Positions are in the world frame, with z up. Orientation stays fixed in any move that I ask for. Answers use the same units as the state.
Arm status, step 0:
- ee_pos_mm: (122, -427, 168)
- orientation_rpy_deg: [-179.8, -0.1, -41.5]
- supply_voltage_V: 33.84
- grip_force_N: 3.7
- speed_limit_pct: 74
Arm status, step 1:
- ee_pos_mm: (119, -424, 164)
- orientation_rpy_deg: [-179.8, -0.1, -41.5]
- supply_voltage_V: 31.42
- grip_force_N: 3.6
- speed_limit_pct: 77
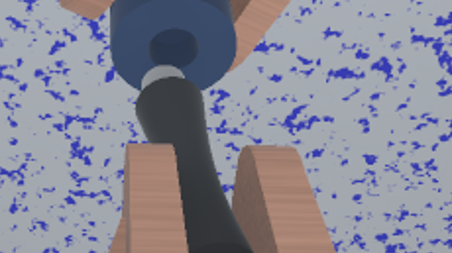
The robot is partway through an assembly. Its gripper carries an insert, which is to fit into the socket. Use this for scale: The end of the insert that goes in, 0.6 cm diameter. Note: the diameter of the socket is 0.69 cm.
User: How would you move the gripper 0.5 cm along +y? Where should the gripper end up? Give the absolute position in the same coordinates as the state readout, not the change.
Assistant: (119, -419, 164)
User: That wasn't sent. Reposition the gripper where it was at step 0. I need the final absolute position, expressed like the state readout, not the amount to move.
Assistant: (122, -427, 168)
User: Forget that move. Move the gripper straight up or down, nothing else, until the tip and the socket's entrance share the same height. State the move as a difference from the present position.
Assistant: (0, 0, -3)
